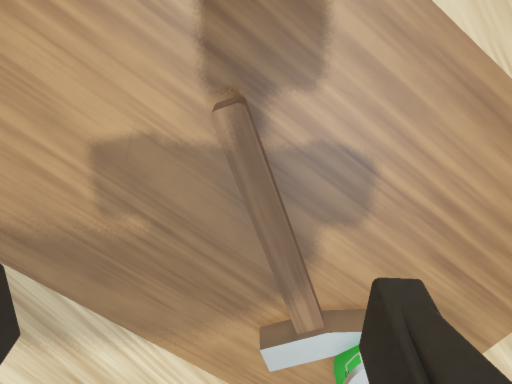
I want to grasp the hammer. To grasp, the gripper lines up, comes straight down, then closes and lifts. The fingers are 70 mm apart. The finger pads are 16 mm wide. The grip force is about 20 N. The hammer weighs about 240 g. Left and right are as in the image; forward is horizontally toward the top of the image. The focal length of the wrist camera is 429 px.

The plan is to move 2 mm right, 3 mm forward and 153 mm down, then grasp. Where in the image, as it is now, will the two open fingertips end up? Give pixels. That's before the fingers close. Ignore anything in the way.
[165, 98] and [301, 105]

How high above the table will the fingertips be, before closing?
7 mm

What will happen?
It swings in the fingers, since they grip too far from its center of mass.

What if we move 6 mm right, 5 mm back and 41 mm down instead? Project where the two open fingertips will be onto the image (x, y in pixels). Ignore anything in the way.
[109, 221] and [349, 231]

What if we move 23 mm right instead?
[128, 300] and [476, 314]

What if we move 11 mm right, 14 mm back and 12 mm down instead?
[100, 311] and [392, 322]

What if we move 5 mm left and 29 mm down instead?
[50, 226] and [320, 238]

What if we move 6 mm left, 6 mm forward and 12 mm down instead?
[4, 240] and [326, 254]
